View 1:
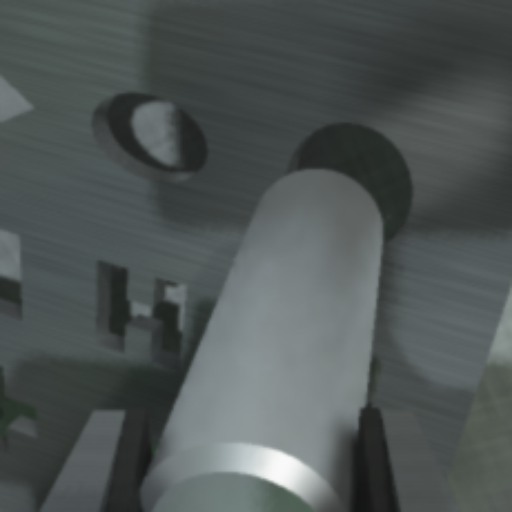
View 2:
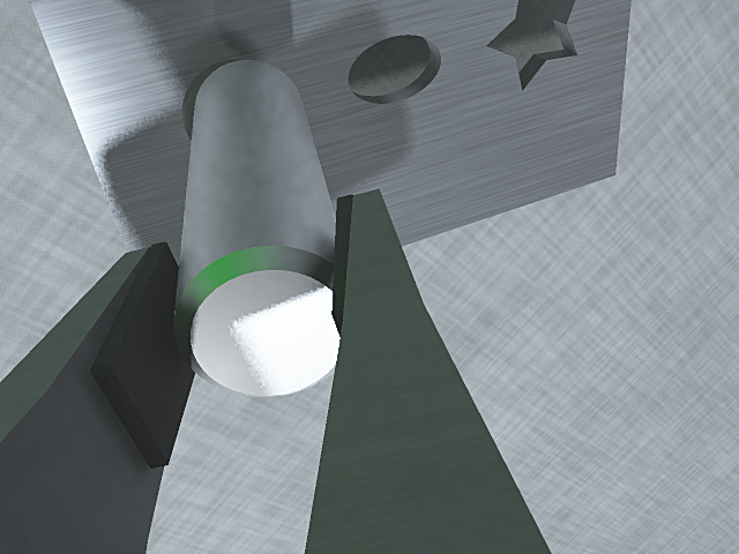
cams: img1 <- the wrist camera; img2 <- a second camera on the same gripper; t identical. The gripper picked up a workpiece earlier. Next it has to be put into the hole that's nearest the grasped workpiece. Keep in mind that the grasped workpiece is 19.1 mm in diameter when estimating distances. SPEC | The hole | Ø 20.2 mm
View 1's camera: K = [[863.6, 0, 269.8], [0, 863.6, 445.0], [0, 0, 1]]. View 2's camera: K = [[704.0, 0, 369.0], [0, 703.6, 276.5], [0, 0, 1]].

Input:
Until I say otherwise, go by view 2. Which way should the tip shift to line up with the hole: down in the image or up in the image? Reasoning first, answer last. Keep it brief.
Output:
Tip at (249, 110), hole at (235, 112)
Gap along the axis ≈ 9.5 mm
Pushed straight in, it lands at (237, 95)
Its miss has a component of 17.1 px up in the image
Scale that way ≈ 5.12 px/mm
Offset = 17.1 / 5.12 = 3.3 mm
Answer: down
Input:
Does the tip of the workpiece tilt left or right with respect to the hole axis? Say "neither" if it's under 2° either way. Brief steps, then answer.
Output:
Tip at (249, 110)
50 mm back along its center line: (262, 250)
If it were straight, that would be at (347, 238)
The difference has a component of 83.3 px left
At about 7.94 px/mm, that's 83.3 / 7.94 = 10.5 mm
Its tail end leans asin(10.5 / 50) = 12° that way, so its tip points right
Answer: right
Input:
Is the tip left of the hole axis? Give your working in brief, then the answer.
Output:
Tip at (249, 110), hole at (235, 112)
Gap along the axis ≈ 9.5 mm
Pushed straight in, it lands at (237, 95)
Its miss has a component of 3.8 px right
Scale that way ≈ 5.2 px/mm
Offset = 3.8 / 5.2 = 0.7 mm
Answer: no
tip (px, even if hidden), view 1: (318, 229)
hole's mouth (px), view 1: (347, 190)
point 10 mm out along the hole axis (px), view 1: (328, 211)
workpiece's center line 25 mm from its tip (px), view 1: (297, 309)
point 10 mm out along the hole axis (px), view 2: (247, 130)
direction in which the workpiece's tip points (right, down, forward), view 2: [-0.17, -0.53, 0.83]
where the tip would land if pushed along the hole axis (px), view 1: (336, 209)
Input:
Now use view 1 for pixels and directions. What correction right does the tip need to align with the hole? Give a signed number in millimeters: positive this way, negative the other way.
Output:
1.6
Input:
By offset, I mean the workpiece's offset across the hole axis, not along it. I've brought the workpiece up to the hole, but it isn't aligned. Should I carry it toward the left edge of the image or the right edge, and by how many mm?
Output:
The right edge, 1.6 mm
